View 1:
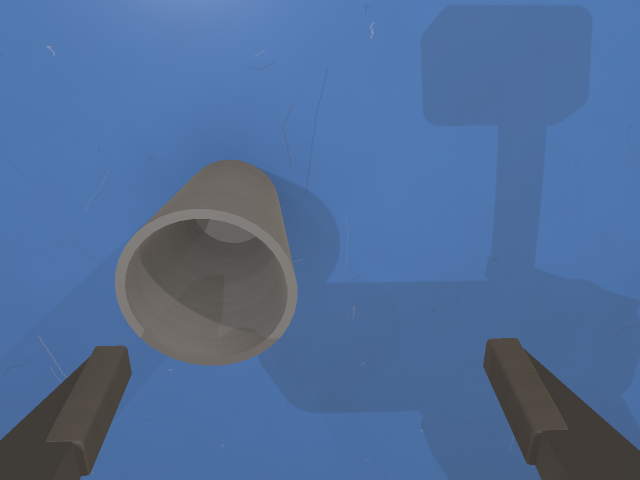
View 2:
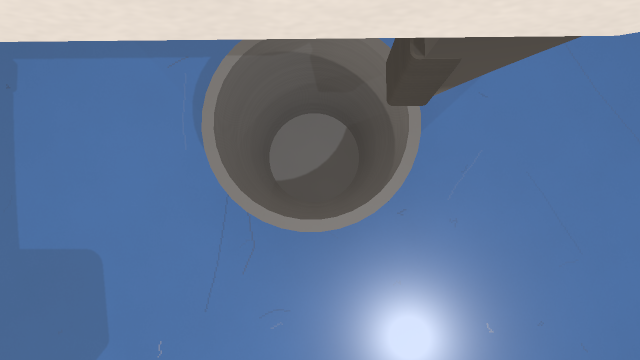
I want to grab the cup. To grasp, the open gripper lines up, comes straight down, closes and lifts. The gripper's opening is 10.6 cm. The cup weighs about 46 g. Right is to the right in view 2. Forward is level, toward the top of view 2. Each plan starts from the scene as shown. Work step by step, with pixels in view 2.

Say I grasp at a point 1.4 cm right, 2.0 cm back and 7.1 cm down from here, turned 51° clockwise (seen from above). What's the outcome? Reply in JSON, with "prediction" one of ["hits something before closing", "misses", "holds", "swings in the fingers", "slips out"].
Open fingertips: (156, 78) and (351, 314)
Their height above the table: 4.6 cm
Way in: clear.
The fingers overlap it by 3.7 cm from their tips.
They meet a corner or a slope.
That's too steep for friction to hold.
Answer: {"prediction": "slips out"}

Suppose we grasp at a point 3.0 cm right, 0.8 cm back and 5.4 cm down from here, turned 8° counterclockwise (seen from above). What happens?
Open fingertips: (129, 174) and (459, 125)
Their height above the table: 6.3 cm
Way in: clear.
The fingers overlap it by 1.9 cm from their tips.
Width at the pads: 6.2 cm
Once gripped, the pads press on it head-on.
Weight: about 46 g
Center of mass: (313, 144), 0.5 cm horizontally from the middle of where it's gripped
The pads can hold that.
Answer: It's held firmly, and lifts cleanly.

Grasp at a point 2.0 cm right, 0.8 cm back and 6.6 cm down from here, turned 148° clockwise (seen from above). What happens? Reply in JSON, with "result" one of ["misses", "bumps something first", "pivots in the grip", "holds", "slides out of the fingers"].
Open fingertips: (133, 239) and (399, 72)
Their height above the table: 5.1 cm
Way in: clear.
The fingers overlap it by 3.1 cm from their tips.
Width at the pads: 6.3 cm
Once gripped, the pads press on it about 5° from head-on.
Weight: about 46 g
Center of mass: (313, 144), 0.4 cm horizontally from the middle of where it's gripped
The pads can hold that.
Answer: {"result": "holds"}

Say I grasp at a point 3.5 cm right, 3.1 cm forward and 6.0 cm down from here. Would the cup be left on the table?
Open fingertips: (152, 41) and (469, 38)
Their height above the table: 5.7 cm
Way in: clear.
The fingers overlap it by 2.6 cm from their tips.
They meet a corner or a slope.
That's too steep for friction to hold.
Answer: Yes

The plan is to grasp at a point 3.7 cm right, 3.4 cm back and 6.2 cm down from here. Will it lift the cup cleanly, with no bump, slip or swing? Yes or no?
Open fingertips: (156, 233) and (479, 230)
Their height above the table: 5.5 cm
Way in: clear.
The fingers overlap it by 2.8 cm from their tips.
They meet a corner or a slope.
That's too steep for friction to hold.
Answer: No

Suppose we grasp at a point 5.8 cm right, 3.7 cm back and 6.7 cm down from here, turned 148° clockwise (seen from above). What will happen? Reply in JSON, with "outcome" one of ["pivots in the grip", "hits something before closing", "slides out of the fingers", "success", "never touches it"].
Open fingertips: (246, 330) and (512, 159)
Their height above the table: 5.0 cm
Way in: clear.
Between the pads: nothing. They close 0.6 cm to the side of it.
Answer: {"outcome": "never touches it"}
